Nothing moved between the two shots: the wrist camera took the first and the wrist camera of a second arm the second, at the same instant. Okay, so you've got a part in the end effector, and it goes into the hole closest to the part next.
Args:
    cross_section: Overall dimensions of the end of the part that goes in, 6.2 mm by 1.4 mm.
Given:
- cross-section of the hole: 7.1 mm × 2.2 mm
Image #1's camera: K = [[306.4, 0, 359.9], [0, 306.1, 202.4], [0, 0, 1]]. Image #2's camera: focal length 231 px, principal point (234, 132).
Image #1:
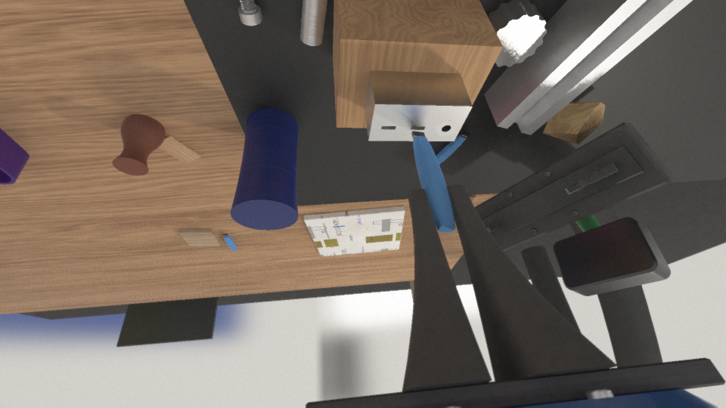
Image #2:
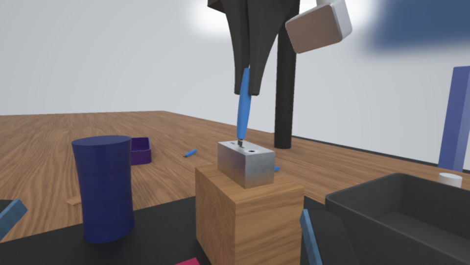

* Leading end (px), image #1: (417, 132)
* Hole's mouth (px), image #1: (417, 128)
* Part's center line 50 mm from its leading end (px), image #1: (443, 216)
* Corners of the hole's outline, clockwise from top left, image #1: (411, 126), (425, 126), (424, 129), (410, 129)
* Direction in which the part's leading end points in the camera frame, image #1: [-0.09, -0.80, 0.59]
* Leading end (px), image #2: (239, 145)
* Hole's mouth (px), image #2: (241, 147)
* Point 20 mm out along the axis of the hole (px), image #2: (241, 120)
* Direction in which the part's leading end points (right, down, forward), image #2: [-0.11, 0.99, 0.11]
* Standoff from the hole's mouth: 0.14 cm
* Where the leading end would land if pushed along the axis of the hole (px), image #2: (239, 147)
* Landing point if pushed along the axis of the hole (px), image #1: (417, 130)
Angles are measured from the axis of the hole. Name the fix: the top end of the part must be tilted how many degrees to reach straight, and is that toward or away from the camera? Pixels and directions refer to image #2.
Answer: 3 degrees toward the camera
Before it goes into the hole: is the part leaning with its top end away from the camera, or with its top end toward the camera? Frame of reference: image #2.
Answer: away
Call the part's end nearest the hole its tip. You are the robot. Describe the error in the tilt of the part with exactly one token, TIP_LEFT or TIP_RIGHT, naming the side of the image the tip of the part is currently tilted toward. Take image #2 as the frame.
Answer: TIP_LEFT
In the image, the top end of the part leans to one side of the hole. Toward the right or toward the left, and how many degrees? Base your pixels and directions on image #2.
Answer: Toward the right, 6°
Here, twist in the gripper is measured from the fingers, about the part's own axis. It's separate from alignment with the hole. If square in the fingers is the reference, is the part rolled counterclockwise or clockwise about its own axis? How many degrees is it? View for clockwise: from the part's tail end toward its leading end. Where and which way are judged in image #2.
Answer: Clockwise, 17°
